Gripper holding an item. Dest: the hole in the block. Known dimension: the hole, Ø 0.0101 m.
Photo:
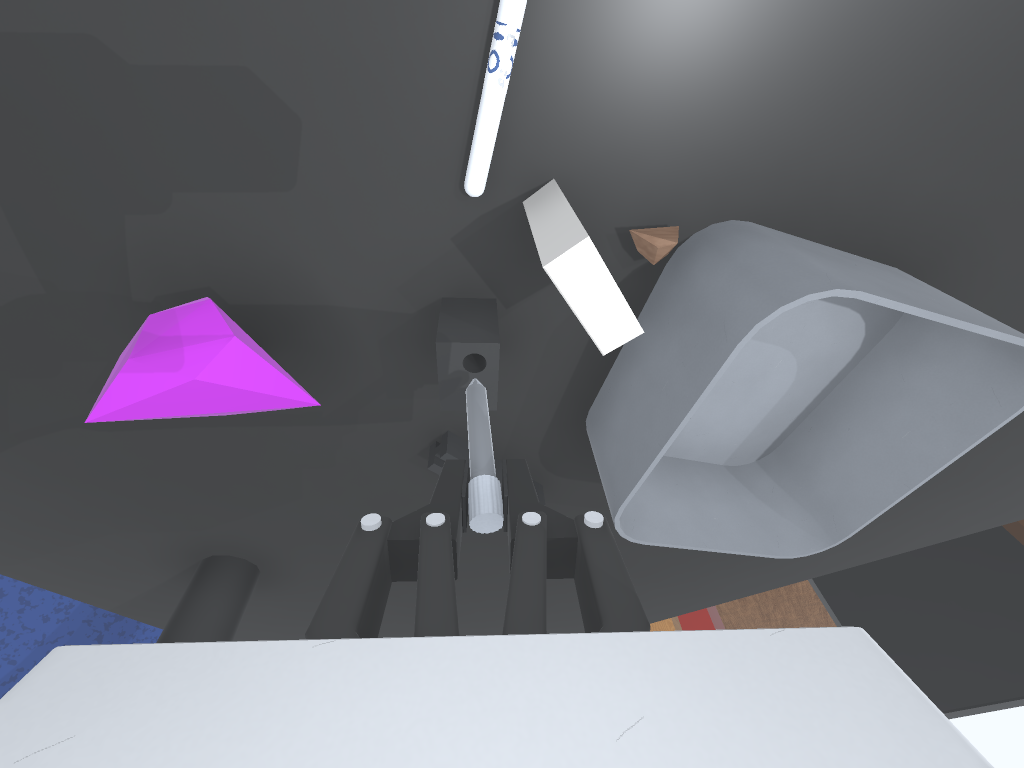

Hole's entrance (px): (474, 363)
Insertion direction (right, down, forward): [-0.06, -0.63, 0.77]
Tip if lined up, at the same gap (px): (474, 374)
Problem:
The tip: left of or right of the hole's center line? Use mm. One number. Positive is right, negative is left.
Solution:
0.2
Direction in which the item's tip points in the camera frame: [-0.12, -0.63, 0.77]
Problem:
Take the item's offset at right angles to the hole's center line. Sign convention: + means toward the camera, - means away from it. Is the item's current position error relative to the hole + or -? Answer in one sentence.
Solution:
The error is -.
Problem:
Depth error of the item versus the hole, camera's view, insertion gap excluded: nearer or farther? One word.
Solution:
farther
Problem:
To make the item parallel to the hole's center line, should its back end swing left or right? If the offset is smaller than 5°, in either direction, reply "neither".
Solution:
neither
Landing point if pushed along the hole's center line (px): (475, 369)
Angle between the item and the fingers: 19°
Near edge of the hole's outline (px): (474, 353)
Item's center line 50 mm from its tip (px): (483, 474)
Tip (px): (475, 380)
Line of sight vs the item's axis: 38°
